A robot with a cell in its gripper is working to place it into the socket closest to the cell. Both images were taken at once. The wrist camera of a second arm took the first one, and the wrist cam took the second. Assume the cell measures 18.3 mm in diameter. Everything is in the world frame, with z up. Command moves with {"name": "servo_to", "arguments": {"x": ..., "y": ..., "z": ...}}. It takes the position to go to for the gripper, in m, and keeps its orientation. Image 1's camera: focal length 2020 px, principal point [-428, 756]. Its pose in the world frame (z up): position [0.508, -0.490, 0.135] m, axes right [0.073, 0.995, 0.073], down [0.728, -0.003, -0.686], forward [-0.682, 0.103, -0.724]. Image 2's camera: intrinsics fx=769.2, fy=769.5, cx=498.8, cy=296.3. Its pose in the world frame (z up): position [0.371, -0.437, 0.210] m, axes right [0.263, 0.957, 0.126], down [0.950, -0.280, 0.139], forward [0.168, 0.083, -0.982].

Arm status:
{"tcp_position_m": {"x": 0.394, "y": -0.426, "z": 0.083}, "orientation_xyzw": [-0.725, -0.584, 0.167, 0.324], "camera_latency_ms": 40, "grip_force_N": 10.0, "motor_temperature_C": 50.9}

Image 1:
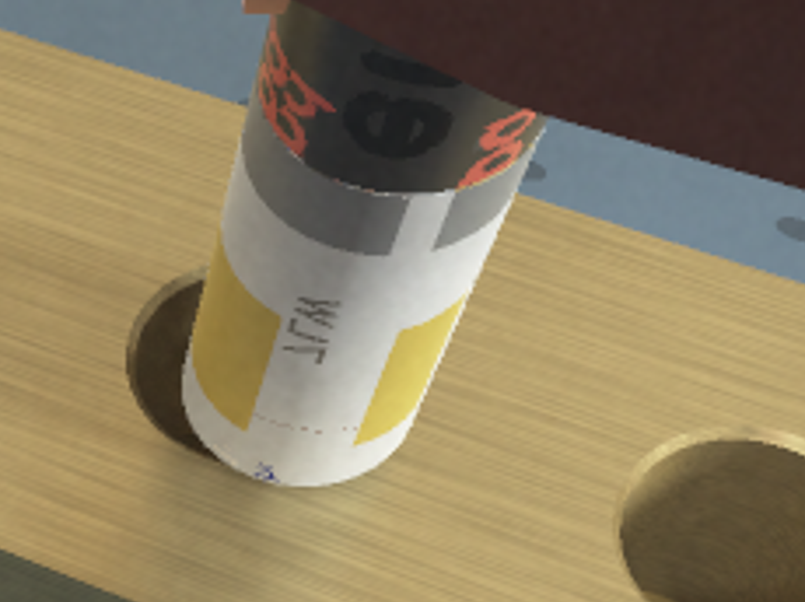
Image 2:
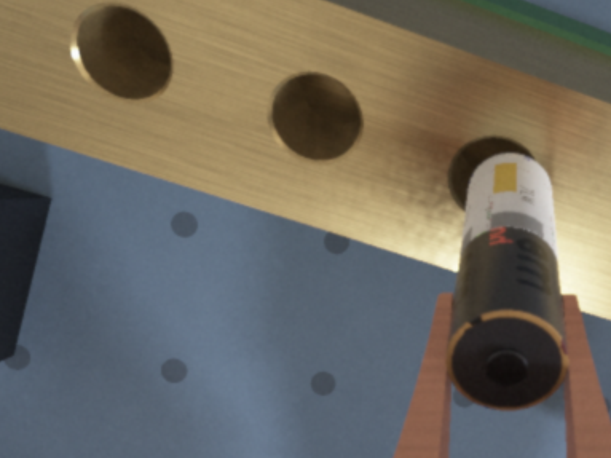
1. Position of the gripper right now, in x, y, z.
{"x": 0.394, "y": -0.426, "z": 0.083}

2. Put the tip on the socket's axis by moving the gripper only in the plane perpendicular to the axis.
{"name": "servo_to", "arguments": {"x": 0.390, "y": -0.429, "z": 0.084}}

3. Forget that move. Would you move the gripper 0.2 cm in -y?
{"name": "servo_to", "arguments": {"x": 0.394, "y": -0.428, "z": 0.083}}
